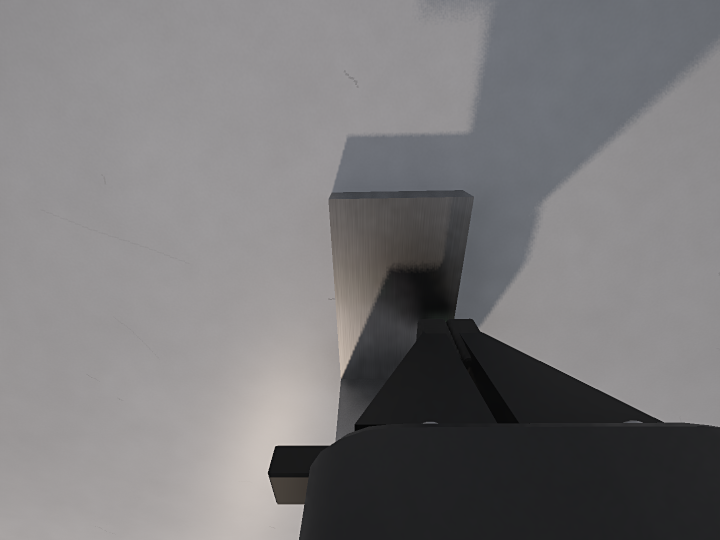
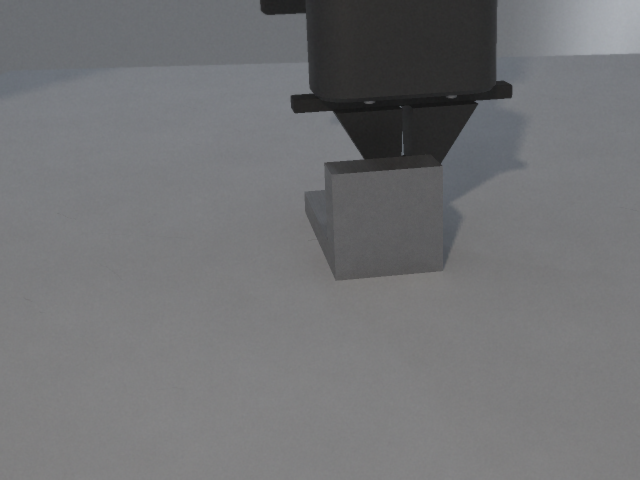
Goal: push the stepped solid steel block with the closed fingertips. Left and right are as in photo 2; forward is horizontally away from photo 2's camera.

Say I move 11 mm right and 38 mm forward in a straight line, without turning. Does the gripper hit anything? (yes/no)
no
